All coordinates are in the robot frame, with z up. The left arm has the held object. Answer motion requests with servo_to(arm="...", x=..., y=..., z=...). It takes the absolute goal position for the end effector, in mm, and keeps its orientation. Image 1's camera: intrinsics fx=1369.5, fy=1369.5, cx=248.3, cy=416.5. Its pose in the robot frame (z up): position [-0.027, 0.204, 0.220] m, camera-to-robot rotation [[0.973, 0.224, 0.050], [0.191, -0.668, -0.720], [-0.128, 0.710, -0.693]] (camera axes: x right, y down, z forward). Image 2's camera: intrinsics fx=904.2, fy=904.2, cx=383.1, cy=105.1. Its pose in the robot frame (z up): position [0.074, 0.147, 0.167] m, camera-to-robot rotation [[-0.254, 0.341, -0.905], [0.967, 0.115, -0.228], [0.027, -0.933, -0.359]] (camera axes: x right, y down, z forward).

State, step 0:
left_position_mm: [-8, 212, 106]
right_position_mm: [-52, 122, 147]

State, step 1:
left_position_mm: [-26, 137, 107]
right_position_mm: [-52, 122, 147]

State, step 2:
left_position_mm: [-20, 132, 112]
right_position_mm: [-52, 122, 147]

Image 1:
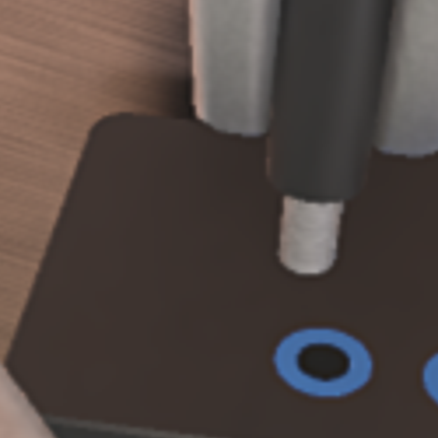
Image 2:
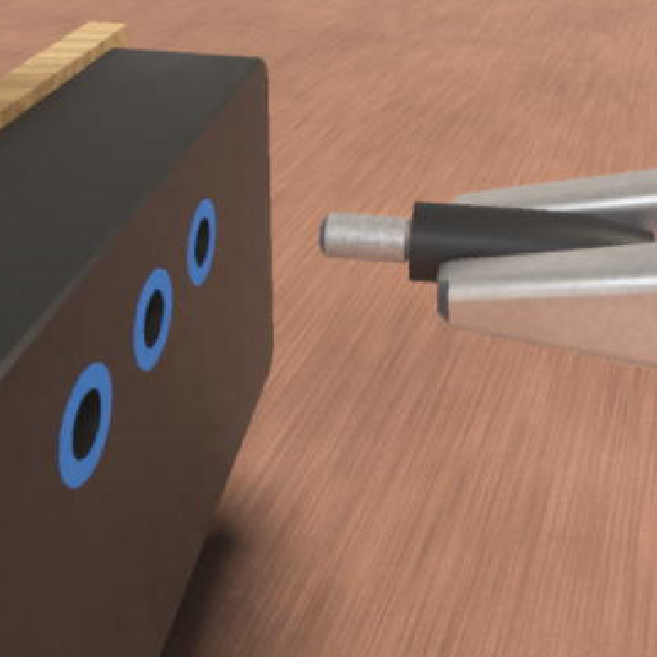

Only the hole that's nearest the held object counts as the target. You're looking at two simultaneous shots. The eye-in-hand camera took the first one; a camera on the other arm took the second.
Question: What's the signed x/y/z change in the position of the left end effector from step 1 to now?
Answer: [6, -5, 5]
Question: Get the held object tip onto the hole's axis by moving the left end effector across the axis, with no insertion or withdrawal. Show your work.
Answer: Now at [-20, 132, 112]
Move by [3, 0, -1]
x: -20 + 3 = -17
y: 132 + 0 = 132
z: 112 - 1 = 111
Final answer: servo_to(arm="left", x=-17, y=132, z=111)
